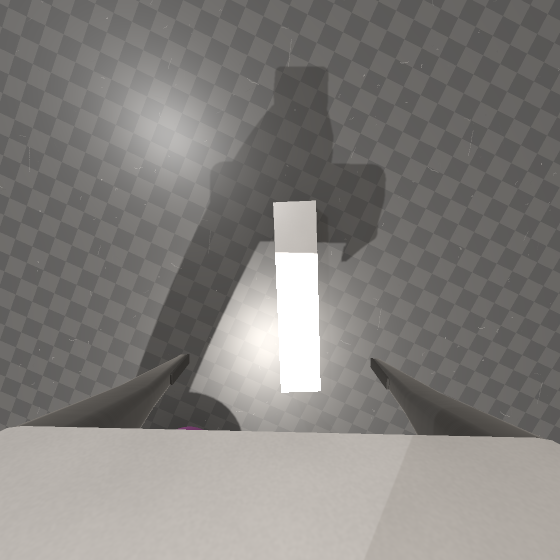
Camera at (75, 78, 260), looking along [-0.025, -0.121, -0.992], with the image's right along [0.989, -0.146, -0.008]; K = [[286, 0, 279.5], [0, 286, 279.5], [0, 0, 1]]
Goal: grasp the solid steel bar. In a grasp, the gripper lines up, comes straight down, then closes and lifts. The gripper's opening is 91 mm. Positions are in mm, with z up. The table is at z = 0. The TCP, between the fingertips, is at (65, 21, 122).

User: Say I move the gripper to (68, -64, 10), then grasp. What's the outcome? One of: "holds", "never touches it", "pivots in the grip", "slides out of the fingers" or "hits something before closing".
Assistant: never touches it

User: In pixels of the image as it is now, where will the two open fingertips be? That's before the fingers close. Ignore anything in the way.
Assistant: (248, 396) and (346, 399)

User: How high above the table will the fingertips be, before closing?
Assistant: 10 mm

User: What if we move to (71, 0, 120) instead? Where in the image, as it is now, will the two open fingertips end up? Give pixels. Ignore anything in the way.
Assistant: (208, 392) and (383, 396)

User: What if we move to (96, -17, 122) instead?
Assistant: (260, 419) and (436, 423)

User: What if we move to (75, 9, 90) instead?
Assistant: (224, 353) and (372, 356)

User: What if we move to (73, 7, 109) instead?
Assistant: (214, 371) and (379, 374)
